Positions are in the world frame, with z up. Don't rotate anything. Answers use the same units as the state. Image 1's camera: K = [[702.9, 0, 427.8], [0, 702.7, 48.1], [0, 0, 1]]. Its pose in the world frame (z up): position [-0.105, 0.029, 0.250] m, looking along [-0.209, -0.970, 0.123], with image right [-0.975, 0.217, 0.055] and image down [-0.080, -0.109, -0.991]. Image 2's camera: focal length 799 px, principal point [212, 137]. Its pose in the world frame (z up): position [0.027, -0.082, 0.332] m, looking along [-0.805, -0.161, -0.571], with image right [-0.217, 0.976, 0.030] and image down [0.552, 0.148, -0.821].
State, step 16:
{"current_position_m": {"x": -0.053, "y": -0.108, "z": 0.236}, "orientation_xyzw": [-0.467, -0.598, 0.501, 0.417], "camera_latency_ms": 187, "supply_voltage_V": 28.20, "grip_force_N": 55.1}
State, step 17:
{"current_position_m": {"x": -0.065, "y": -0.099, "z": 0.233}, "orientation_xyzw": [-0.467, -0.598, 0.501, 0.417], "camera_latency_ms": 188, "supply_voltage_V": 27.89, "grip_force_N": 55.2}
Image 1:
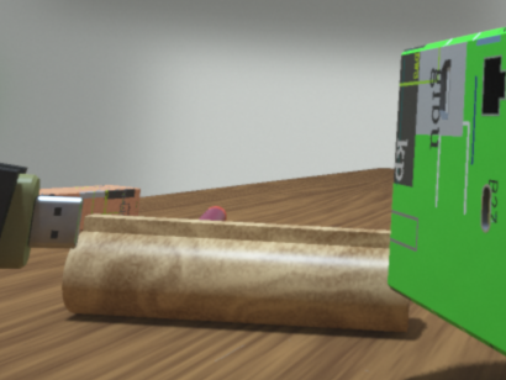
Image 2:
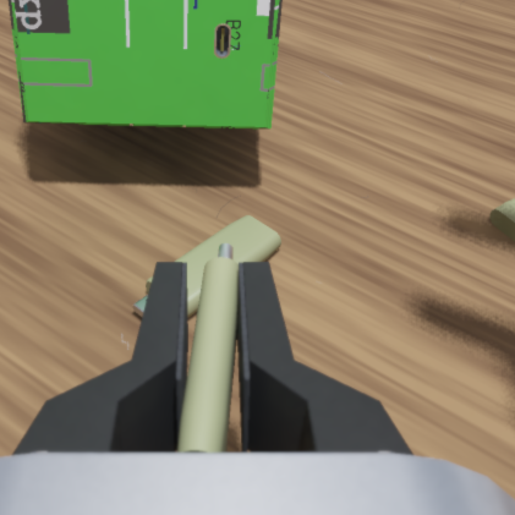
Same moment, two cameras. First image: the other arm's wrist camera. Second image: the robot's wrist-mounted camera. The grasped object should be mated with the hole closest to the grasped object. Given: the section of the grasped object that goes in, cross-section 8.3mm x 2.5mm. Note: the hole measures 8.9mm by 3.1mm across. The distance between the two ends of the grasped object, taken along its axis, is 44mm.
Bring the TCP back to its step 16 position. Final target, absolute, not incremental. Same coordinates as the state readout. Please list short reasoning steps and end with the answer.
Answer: Now at {"x": -0.065, "y": -0.099, "z": 0.233}
Move by {"x": 0.012, "y": -0.009, "z": 0.003}
x: -0.065 + 0.012 = -0.053
y: -0.099 - 0.009 = -0.108
z: 0.233 + 0.003 = 0.236
Answer: {"x": -0.053, "y": -0.108, "z": 0.236}
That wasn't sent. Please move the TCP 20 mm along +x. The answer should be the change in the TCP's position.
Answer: {"x": 0.020, "y": 0.000, "z": 0.000}
